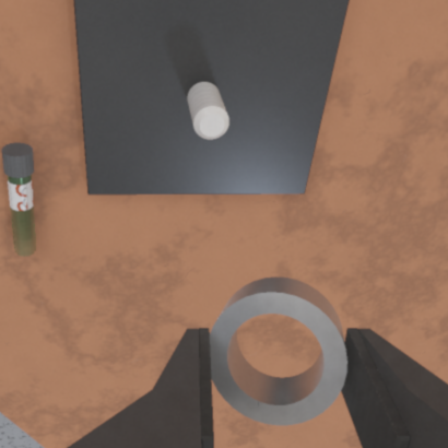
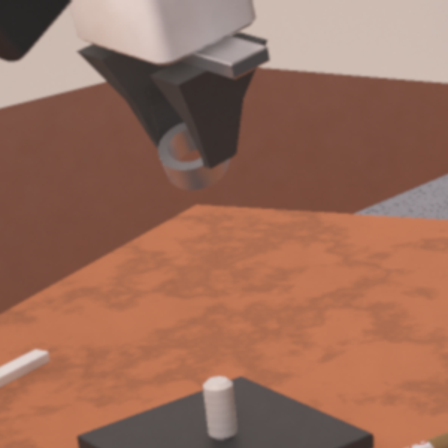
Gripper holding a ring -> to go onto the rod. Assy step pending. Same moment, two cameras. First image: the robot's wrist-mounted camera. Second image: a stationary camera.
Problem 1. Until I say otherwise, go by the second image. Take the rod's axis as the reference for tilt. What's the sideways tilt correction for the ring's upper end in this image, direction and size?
Right, 11°
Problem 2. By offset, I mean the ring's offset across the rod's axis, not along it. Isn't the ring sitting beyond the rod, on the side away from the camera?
Yes
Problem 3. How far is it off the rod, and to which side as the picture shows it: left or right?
2 mm to the right
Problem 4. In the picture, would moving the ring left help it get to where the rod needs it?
Yes
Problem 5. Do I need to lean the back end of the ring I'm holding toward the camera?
No.
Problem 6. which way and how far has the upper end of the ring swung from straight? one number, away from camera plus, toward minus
-33°
